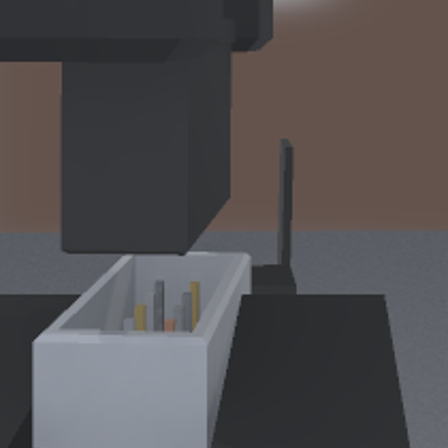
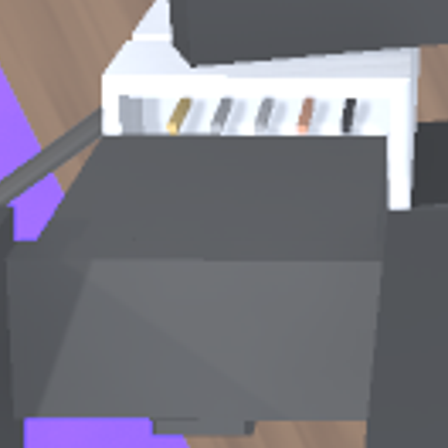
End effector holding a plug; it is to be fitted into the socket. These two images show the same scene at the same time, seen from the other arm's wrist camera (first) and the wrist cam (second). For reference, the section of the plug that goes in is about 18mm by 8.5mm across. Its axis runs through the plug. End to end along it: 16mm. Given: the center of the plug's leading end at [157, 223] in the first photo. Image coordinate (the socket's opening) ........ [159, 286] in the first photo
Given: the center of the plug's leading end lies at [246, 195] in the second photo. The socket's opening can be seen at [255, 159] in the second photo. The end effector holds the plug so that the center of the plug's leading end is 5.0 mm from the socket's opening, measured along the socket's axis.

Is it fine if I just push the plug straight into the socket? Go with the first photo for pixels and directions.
Yes. It's lined up and straight, so slide it straight in.
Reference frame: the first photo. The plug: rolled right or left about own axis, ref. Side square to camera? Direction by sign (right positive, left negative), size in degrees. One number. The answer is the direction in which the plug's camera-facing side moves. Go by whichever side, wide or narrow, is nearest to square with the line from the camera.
-14
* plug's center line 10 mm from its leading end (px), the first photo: [158, 94]
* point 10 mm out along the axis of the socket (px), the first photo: [160, 158]
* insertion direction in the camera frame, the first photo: [-0.01, 1.00, 0.01]
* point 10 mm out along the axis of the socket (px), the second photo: [231, 232]
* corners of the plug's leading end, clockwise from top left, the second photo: [104, 131], [386, 134], [386, 257], [109, 255]
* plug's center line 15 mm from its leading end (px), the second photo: [201, 329]
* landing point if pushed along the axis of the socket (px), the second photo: [258, 161]
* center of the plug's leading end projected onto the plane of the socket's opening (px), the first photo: [157, 287]
